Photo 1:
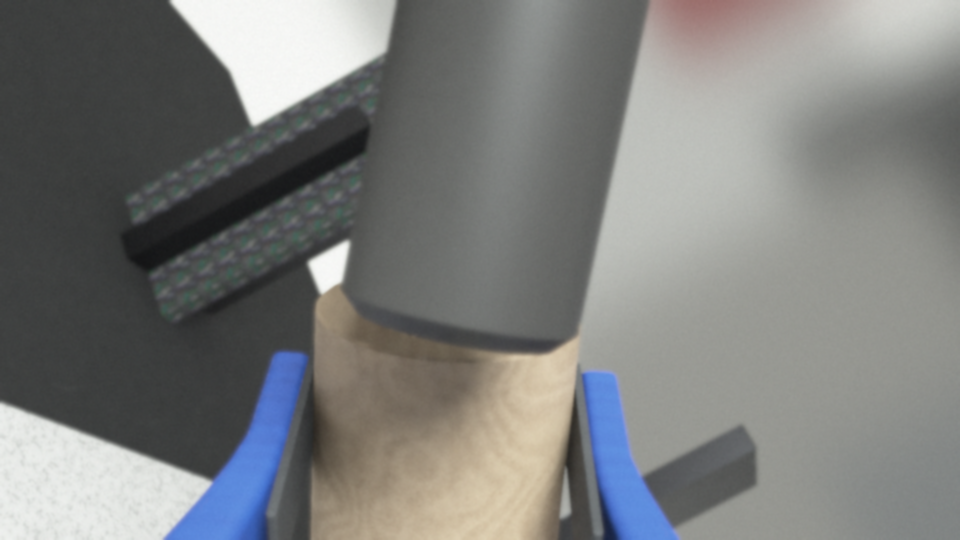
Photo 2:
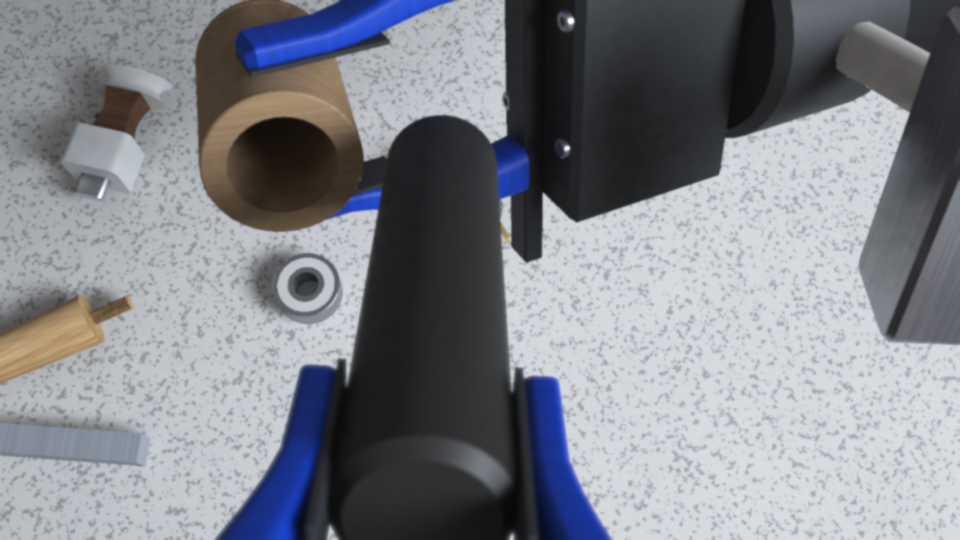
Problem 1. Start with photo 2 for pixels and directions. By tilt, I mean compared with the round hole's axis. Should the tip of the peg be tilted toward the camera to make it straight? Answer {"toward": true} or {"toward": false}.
{"toward": true}
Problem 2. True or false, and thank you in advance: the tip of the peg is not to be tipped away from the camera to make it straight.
True
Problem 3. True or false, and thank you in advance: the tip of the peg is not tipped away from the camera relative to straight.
False
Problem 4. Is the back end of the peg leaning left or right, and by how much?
Left, 11.8°
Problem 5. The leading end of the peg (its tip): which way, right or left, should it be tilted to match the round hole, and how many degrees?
Left, 11.8°
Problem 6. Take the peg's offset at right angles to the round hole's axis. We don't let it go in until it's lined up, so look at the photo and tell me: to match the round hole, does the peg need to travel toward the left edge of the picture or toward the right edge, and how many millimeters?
Toward the left edge, 32.9 mm
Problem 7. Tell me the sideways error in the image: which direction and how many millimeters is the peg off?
Right, 32.9 mm
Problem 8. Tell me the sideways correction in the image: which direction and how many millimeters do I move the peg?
Left, 32.9 mm
